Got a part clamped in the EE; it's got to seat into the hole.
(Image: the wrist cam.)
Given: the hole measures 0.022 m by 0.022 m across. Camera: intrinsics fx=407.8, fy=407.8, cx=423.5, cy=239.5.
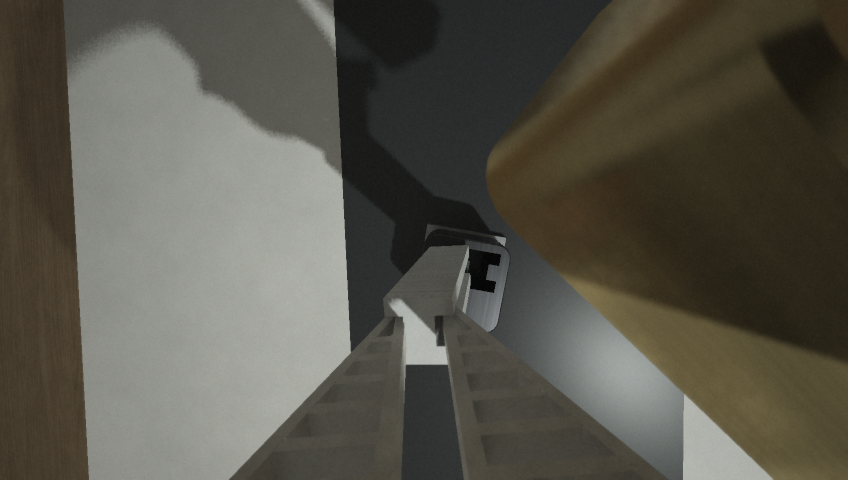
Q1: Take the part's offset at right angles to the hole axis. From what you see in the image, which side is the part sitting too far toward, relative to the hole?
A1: The left

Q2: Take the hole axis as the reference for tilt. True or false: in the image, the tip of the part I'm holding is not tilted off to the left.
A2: True

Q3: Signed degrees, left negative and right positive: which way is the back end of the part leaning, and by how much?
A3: -5°

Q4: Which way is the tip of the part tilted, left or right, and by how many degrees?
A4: Right, 5 degrees

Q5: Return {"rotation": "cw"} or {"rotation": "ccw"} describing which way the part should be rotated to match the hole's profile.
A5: {"rotation": "cw"}

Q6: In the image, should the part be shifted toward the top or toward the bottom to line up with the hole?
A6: Toward the bottom

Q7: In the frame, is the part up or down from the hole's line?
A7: It's up from the line in the frame.

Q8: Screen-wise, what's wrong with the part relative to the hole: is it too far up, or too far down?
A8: It's too far up on the screen.

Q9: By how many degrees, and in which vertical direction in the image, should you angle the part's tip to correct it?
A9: 3° down
